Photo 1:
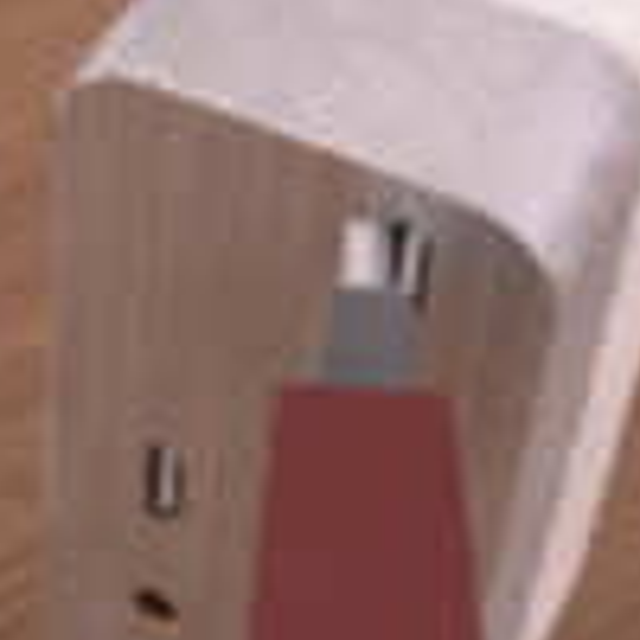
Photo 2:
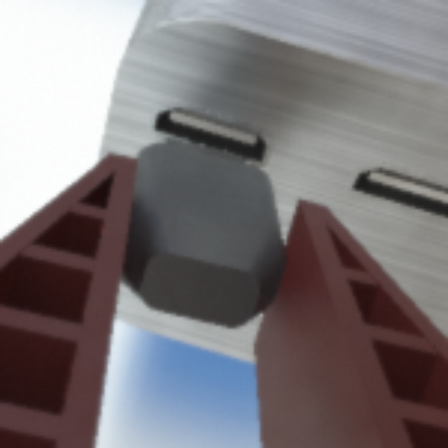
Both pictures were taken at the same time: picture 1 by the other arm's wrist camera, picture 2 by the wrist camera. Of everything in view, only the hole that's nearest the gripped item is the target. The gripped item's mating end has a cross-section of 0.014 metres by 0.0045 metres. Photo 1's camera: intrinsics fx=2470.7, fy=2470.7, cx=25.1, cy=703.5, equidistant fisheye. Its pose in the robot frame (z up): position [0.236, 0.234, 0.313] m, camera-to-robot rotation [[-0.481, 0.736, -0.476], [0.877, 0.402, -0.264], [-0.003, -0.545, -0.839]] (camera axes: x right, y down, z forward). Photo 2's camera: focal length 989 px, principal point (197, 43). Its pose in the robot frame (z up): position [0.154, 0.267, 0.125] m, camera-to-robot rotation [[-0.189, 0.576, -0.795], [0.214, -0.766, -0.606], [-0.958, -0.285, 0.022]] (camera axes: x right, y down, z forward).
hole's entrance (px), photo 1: (406, 272)
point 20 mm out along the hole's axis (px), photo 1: (329, 398)
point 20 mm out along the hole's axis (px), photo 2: (179, 250)
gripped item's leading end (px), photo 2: (199, 162)

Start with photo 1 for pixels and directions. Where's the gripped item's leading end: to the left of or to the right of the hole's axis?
left

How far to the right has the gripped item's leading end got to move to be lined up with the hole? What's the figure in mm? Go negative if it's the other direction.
4
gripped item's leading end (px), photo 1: (365, 263)
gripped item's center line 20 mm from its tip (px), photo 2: (199, 228)

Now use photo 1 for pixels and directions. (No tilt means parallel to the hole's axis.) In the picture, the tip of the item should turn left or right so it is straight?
right
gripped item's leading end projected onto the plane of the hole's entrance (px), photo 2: (201, 154)
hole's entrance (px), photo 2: (211, 132)
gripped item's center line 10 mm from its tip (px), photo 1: (364, 339)
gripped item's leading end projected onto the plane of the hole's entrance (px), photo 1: (370, 255)

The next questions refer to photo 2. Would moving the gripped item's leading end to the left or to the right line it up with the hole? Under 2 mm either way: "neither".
neither
